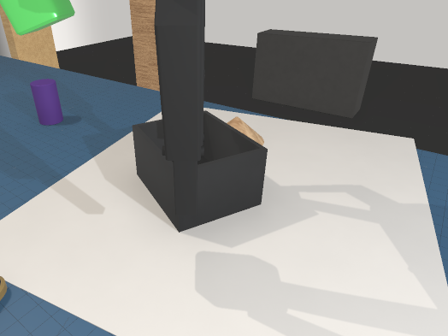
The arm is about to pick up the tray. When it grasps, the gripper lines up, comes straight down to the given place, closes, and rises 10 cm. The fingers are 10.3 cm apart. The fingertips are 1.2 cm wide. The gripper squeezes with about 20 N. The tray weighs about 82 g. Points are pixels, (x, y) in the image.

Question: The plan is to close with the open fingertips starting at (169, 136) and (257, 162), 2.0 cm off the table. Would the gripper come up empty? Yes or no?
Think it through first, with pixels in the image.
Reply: Way in: clear.
The fingers overlap it by 3.3 cm from their tips.
They meet a corner or a slope.
That's too steep for friction to hold.
Answer: Yes
